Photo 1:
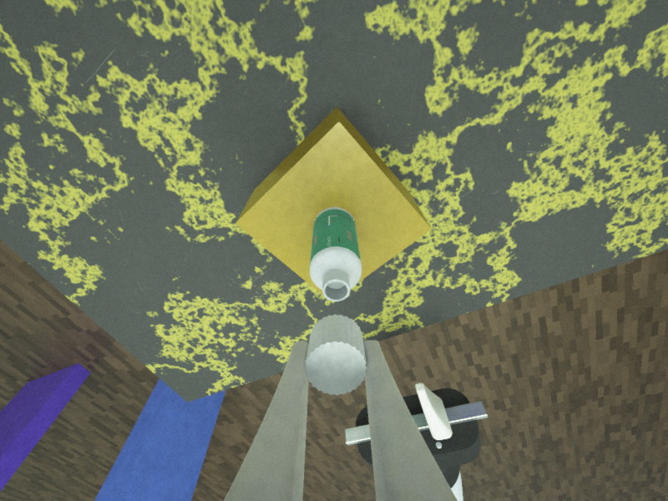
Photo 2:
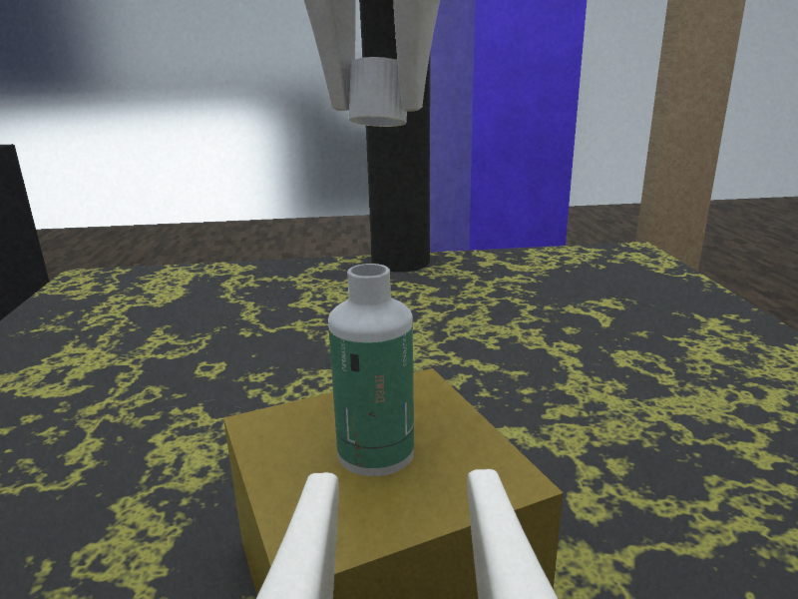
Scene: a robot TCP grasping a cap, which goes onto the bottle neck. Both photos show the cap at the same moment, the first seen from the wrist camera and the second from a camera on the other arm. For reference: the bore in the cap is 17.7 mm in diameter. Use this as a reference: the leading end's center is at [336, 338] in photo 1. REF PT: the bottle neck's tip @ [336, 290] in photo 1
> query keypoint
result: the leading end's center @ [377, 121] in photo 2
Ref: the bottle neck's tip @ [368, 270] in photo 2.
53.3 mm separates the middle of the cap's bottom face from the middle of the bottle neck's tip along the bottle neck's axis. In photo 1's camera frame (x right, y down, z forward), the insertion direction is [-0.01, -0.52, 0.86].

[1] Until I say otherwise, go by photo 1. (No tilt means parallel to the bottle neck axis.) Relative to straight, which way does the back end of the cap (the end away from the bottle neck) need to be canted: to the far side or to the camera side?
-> Far side
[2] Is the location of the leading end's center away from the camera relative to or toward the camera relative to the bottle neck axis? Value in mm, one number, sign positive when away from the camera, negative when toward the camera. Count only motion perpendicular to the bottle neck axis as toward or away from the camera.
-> -17.4
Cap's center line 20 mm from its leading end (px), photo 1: [336, 368]
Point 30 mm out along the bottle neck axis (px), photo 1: [337, 328]
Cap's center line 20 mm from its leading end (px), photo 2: [380, 66]
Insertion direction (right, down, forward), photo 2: [0.02, 0.93, 0.38]
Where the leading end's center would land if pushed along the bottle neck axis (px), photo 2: [381, 256]
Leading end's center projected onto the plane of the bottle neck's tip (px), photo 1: [334, 266]
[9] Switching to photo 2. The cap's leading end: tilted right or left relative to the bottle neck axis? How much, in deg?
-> Left, 5°
